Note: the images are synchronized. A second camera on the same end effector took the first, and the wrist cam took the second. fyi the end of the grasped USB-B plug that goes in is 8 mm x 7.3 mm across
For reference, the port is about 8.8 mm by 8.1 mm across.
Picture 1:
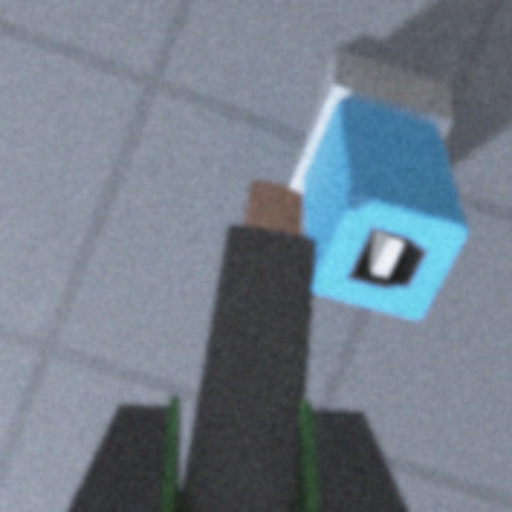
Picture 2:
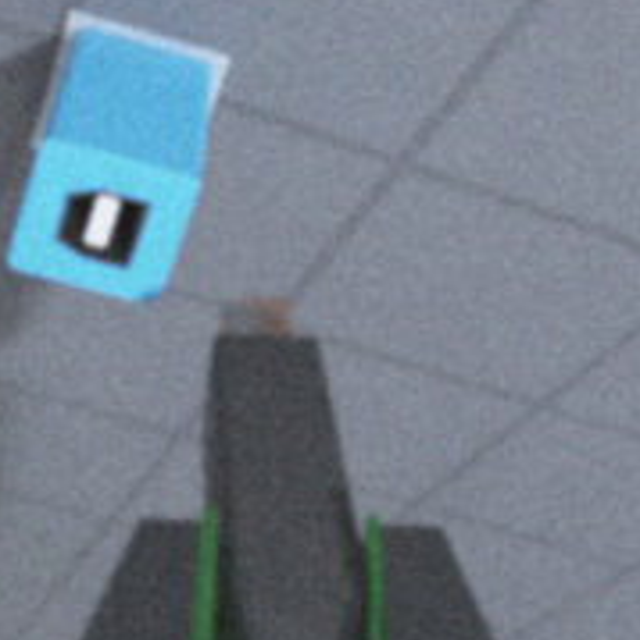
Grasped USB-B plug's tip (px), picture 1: (274, 203)
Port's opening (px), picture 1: (388, 261)
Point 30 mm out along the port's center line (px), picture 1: (418, 425)
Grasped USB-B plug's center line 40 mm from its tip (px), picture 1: (241, 460)
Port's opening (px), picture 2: (100, 226)
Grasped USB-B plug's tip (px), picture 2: (251, 324)
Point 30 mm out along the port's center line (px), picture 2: (56, 419)
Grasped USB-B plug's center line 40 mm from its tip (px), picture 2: (284, 588)
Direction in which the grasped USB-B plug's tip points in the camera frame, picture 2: [-0.09, -0.39, 0.92]
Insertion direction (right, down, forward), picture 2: [0.02, -0.48, 0.88]
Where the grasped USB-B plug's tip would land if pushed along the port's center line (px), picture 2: (252, 310)
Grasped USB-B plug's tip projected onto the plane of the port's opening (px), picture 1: (273, 193)
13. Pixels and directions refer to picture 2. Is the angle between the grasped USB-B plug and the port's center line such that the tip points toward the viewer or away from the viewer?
Away
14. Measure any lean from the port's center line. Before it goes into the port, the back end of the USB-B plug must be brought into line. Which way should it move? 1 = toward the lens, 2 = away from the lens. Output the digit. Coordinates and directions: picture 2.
2
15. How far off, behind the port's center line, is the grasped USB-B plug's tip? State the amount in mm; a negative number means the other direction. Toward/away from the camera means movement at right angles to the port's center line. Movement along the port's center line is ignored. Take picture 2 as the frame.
9.2
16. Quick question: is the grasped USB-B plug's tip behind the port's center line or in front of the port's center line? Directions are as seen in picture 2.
Behind
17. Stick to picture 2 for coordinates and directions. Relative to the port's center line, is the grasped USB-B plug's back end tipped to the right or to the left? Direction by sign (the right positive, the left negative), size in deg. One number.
5
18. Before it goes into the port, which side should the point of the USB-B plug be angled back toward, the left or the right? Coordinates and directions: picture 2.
It should be angled back toward the right.
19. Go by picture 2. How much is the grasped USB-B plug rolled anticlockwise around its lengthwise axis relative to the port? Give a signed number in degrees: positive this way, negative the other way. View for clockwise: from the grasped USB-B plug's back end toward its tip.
11
